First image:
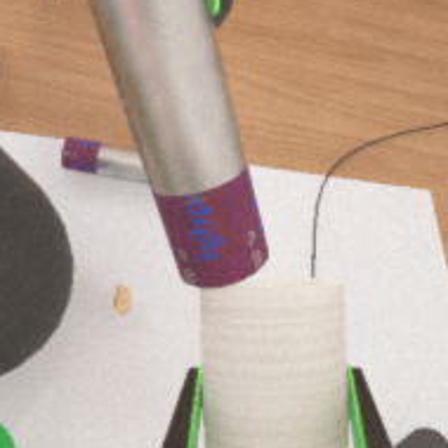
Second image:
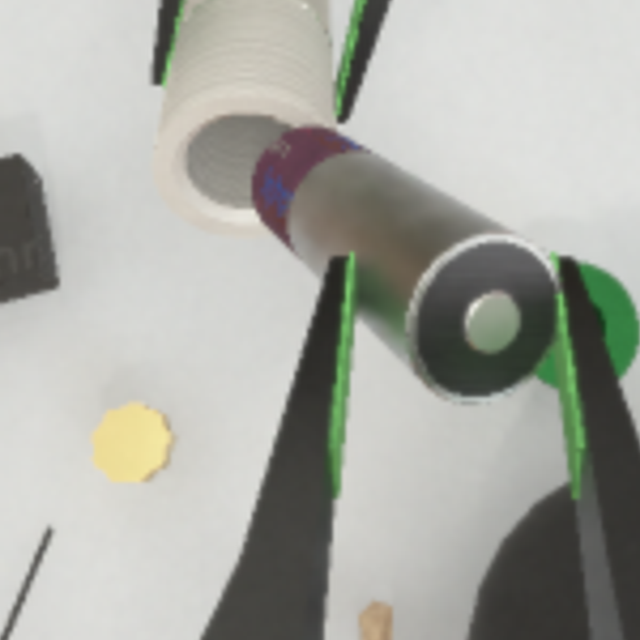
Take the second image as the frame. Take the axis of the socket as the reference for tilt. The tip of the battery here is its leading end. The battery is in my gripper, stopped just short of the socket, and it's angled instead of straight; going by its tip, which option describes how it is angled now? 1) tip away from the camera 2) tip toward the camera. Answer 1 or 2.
1
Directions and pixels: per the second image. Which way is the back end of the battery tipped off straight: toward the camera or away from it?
The back end is tipped toward the camera.
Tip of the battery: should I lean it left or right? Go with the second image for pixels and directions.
Right.
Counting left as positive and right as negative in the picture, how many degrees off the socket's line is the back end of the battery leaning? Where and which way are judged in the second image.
-16°
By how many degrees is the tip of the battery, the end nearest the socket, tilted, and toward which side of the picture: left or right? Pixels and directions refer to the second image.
16° to the left
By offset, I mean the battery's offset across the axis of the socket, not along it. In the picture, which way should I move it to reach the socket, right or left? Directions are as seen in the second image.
left
